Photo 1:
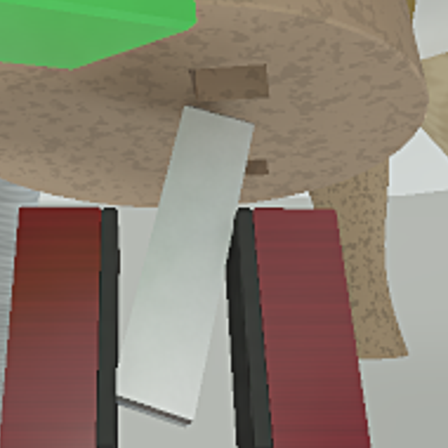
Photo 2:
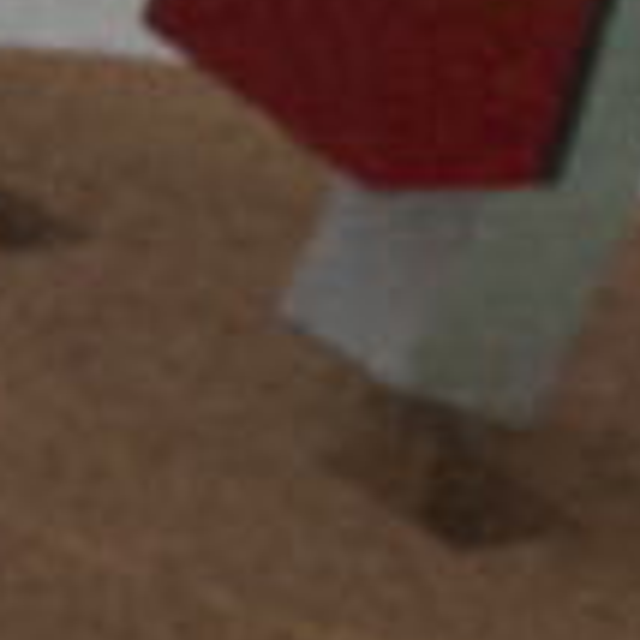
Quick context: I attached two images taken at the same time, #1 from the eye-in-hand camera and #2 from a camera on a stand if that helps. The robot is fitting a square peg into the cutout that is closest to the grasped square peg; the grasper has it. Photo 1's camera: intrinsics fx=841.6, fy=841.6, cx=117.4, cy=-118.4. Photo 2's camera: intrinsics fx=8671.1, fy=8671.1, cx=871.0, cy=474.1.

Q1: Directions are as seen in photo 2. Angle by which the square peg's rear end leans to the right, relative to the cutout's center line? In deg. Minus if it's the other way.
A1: 8
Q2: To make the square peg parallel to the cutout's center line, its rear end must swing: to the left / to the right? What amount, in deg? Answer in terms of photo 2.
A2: 8° left
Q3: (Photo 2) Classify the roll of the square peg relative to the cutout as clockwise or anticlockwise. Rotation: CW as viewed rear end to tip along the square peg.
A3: clockwise
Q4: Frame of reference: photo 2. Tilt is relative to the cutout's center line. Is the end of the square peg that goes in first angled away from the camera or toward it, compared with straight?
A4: toward
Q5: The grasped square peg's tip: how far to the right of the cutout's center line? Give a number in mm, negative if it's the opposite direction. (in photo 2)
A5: -4.2
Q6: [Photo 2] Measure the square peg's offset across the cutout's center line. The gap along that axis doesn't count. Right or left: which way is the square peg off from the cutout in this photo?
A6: It's off to the left.
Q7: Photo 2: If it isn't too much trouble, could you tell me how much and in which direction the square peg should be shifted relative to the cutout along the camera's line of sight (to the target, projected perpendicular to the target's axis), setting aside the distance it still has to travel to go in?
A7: 6.2 mm toward the camera
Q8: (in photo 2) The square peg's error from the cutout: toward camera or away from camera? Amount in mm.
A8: Away from camera, 6.2 mm.
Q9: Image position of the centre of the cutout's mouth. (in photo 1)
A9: [230, 83]
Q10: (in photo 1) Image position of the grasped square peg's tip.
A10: [217, 123]
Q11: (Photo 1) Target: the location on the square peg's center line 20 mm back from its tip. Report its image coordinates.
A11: [183, 269]
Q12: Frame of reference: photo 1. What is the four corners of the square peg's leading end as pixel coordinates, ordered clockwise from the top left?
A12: [188, 104], [250, 121], [244, 141], [186, 125]
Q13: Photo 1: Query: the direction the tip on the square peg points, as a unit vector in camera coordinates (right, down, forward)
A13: [0.28, -0.79, 0.54]
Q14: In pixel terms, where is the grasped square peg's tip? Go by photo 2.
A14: [398, 379]
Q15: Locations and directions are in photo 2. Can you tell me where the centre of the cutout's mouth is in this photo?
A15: [451, 494]
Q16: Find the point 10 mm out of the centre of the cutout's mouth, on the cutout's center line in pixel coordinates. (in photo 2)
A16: [507, 312]
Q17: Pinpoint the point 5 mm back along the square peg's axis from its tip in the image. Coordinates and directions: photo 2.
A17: [440, 289]
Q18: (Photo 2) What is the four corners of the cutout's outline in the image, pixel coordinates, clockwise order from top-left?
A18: [309, 460], [444, 436], [593, 527], [459, 554]
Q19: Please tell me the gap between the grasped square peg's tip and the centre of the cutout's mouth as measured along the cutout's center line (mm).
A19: 2.6
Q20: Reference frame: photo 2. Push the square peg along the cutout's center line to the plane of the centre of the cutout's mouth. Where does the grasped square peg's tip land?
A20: [384, 425]
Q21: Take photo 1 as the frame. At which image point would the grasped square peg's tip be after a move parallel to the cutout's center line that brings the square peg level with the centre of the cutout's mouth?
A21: [216, 106]
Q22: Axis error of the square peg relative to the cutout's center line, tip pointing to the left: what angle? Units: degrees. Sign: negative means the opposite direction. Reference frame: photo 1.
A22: -16
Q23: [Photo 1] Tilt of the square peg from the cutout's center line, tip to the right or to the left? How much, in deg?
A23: 16° right
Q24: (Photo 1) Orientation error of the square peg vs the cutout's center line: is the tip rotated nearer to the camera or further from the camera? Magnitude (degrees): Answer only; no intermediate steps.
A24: 3° nearer
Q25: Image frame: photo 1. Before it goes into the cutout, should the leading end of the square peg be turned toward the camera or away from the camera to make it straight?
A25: away
